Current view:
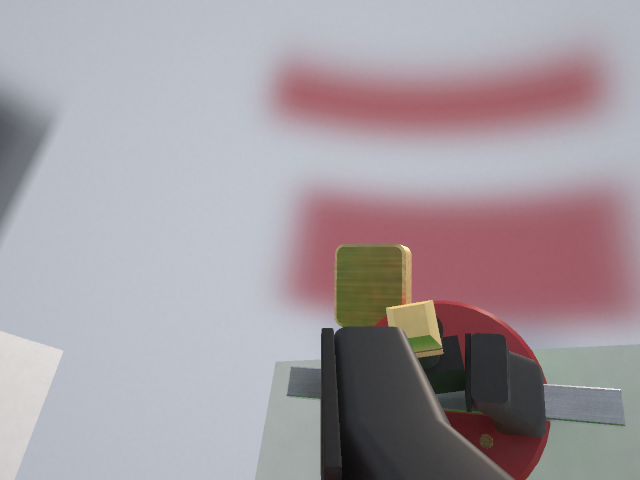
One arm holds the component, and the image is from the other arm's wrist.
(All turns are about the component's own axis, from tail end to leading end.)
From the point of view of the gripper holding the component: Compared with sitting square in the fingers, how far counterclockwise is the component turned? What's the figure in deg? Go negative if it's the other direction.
-12
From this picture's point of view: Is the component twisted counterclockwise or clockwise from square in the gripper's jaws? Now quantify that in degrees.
Counterclockwise, 12 deg
